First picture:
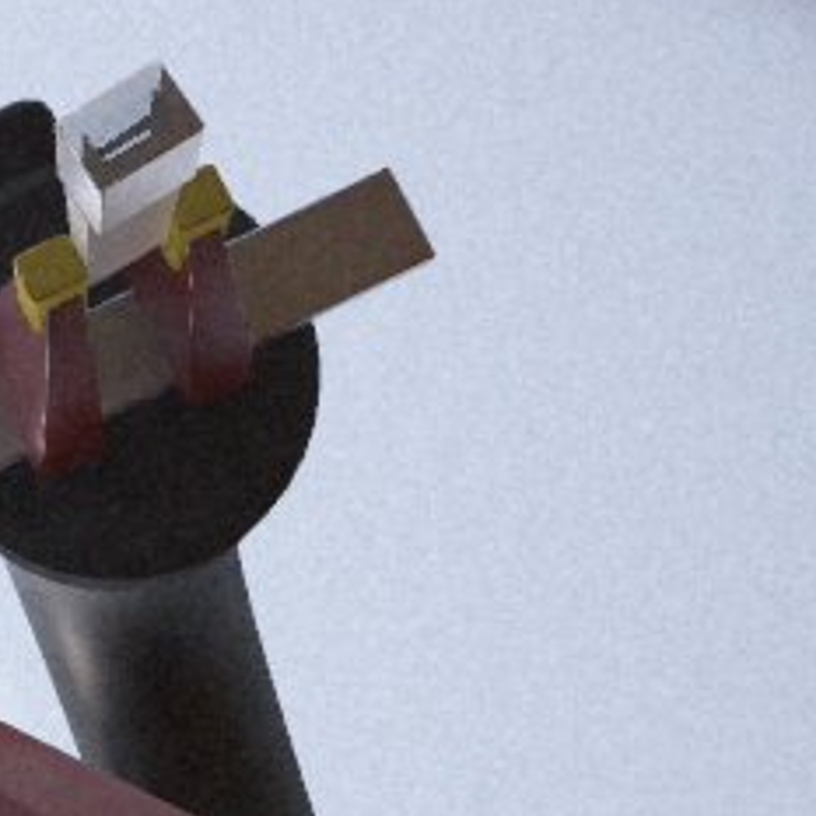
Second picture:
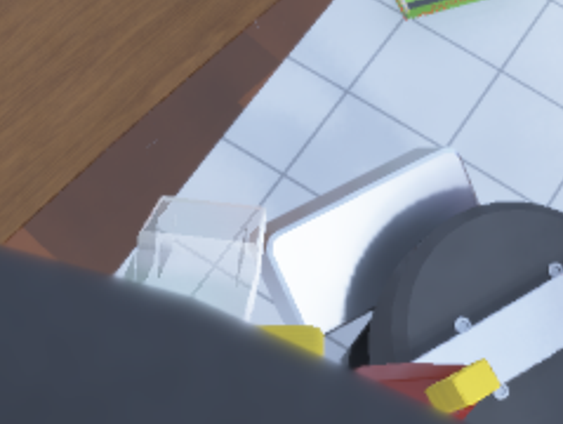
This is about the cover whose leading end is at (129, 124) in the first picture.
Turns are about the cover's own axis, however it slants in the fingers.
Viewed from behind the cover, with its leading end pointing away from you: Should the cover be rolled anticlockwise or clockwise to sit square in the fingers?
anticlockwise
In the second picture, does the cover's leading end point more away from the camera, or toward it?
away
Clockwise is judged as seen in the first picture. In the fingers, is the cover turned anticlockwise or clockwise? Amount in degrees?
anticlockwise, 5.9°
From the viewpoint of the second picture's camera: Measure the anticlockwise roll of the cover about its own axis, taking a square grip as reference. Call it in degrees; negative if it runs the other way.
-5.9
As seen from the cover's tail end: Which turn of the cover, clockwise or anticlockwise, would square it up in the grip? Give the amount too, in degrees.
anticlockwise, 5.9°
